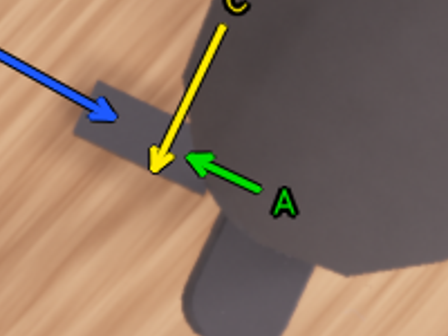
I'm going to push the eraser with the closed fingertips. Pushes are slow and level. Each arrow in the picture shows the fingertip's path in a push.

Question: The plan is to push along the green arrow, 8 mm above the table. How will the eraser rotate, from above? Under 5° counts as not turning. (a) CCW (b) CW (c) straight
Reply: c
